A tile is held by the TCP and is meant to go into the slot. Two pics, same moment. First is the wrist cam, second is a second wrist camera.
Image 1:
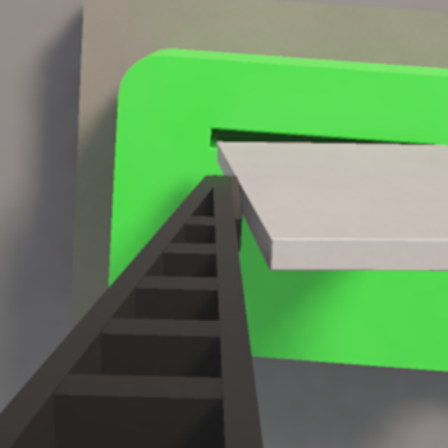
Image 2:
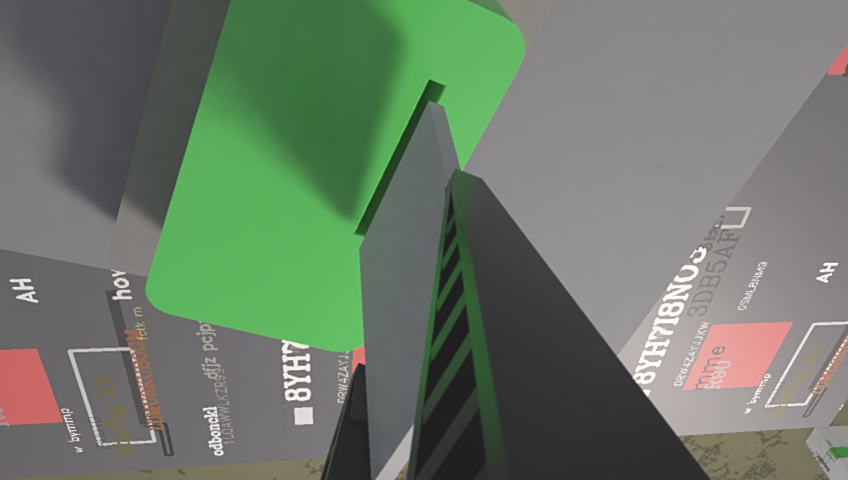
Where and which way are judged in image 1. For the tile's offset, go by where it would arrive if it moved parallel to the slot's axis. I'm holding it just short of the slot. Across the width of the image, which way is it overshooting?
To the right.
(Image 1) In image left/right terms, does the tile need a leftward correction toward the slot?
Yes
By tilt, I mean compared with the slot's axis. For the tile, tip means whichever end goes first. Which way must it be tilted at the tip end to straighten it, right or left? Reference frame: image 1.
right
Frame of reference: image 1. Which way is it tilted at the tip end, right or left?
left
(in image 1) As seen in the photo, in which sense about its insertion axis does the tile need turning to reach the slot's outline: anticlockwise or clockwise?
clockwise
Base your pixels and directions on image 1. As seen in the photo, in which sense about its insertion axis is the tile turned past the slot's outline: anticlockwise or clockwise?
anticlockwise
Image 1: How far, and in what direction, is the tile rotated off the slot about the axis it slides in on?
3 degrees counterclockwise
